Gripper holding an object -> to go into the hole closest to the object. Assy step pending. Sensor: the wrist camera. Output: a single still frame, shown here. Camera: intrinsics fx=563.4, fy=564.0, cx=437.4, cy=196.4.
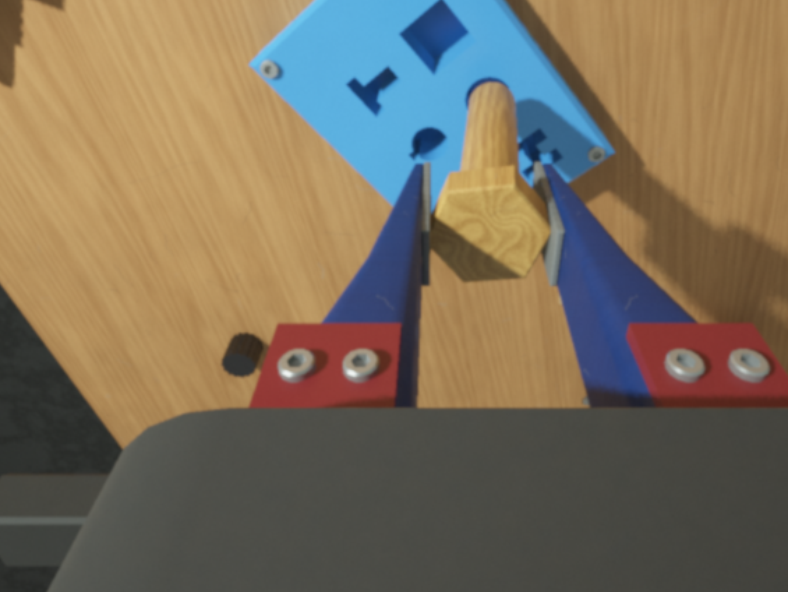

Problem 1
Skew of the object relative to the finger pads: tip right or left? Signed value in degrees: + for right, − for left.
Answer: 6
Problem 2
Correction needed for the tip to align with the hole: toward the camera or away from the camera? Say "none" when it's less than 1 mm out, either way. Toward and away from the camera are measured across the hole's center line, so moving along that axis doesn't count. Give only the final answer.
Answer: Away
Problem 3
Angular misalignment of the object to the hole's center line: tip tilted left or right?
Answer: Right
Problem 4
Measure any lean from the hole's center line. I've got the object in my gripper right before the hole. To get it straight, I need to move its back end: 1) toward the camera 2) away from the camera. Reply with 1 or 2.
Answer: 2
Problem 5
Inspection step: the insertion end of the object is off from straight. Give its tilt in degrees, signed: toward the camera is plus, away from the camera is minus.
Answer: -2°
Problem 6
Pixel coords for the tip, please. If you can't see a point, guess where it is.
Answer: [492, 103]
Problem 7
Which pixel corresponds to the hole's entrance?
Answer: [488, 99]
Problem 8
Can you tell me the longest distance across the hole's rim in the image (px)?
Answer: 47 px
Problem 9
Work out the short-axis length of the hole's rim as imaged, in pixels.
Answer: 44 px
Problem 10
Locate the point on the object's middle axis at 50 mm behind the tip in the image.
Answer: [489, 175]
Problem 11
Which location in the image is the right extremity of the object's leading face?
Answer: [510, 99]
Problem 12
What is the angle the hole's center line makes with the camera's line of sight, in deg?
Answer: 22°
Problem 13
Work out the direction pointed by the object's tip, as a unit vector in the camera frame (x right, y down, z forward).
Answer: [0.10, -0.50, 0.86]
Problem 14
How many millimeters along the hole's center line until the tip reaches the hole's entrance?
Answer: 13.2 mm
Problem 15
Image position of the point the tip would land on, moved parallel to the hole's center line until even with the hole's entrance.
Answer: [489, 88]
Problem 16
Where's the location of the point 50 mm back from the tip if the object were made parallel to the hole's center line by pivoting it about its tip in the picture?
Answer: [509, 177]
